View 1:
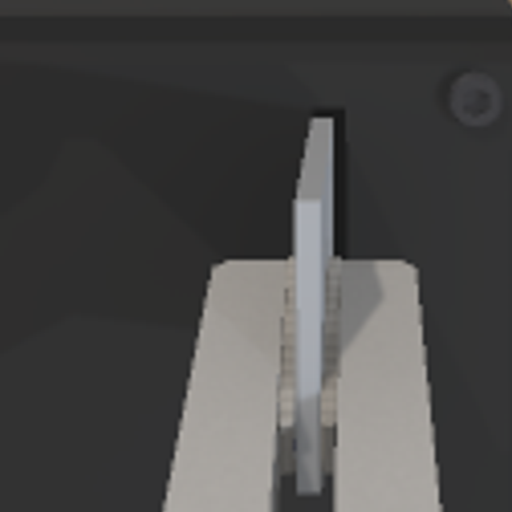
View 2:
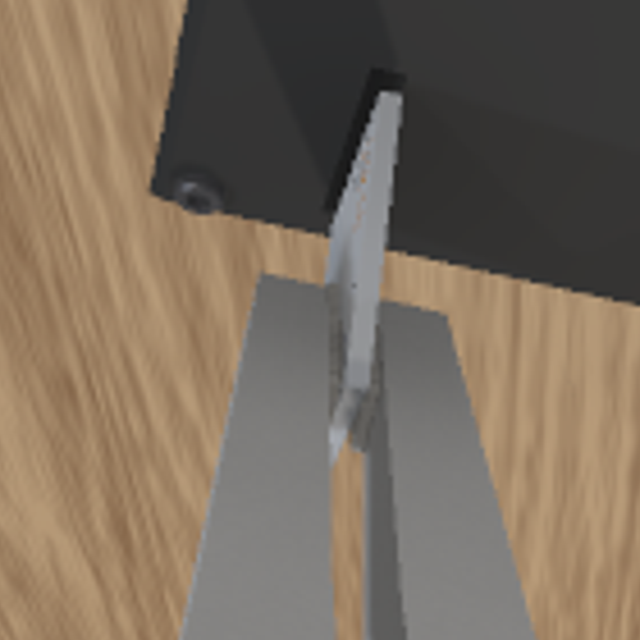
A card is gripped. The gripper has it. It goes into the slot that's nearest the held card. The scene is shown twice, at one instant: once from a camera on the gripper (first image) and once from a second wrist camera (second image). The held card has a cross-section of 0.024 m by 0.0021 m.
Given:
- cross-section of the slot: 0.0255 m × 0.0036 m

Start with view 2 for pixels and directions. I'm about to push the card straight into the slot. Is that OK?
Yes. It's lined up and straight, so push it straight in.
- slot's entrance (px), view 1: (328, 230)
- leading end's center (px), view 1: (322, 234)
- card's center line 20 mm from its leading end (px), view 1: (314, 299)
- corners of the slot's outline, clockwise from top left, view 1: (310, 107), (346, 107), (346, 353), (311, 353)
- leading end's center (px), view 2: (365, 161)
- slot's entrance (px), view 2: (362, 146)
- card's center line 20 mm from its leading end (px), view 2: (343, 333)
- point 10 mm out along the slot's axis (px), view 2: (351, 228)
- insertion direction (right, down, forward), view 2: [0.17, -0.72, 0.67]
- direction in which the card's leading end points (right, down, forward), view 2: [0.17, -0.73, 0.67]
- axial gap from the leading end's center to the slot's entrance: 1.7 mm
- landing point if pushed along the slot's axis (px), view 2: (367, 148)
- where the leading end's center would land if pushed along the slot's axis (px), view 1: (323, 229)
